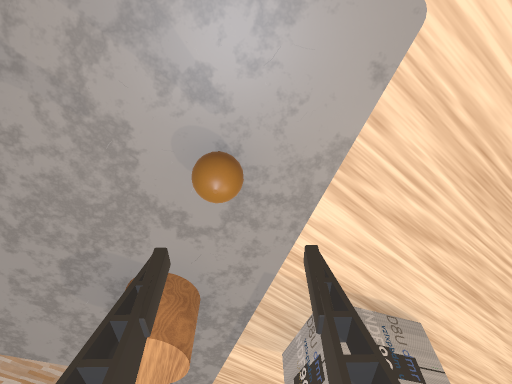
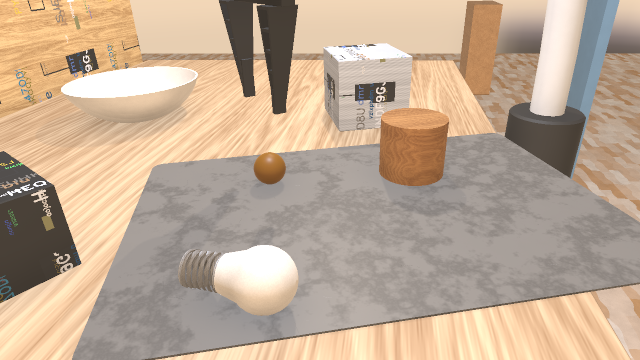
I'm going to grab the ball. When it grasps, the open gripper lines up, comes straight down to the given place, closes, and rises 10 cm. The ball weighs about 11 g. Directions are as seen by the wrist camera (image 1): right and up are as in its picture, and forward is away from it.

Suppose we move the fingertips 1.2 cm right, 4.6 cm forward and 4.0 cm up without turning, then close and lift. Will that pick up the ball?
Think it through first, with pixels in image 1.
Open fingertips: (209, 176) and (313, 174)
Their height above the table: 1.8 cm
Way in: a finger hits the ball at (206, 189).
Answer: No.
